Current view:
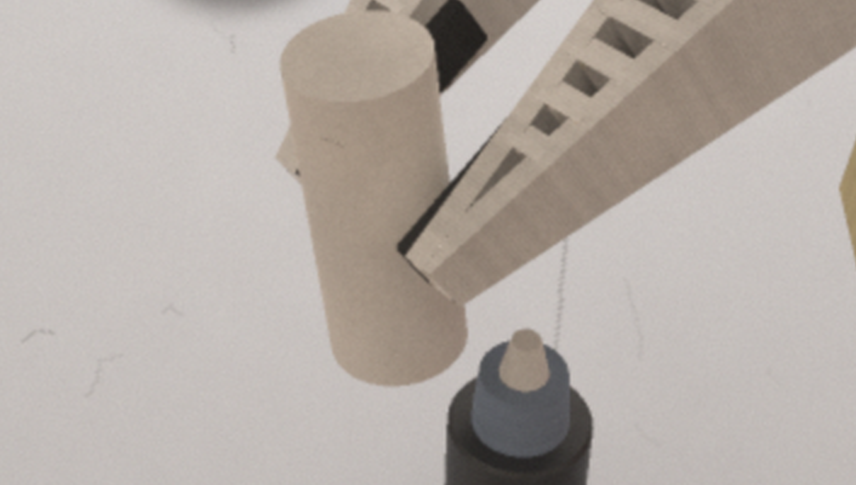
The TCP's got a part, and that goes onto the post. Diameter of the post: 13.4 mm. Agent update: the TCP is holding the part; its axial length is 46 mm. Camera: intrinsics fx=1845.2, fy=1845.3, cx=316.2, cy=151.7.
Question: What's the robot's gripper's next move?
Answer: Swing the part's rear end 7 degrees right, pivoting on its lower end. Shift the part 17 mm right and 3 mm away from the camera. Then push it straight on.
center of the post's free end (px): (526, 340)
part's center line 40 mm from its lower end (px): (362, 94)
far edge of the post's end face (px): (526, 328)
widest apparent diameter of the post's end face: 31 px
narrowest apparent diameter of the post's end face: 22 px
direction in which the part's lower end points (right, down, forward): [0.14, 0.78, 0.62]
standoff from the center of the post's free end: 2 mm
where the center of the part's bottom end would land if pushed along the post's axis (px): (399, 348)
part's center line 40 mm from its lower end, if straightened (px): (402, 101)
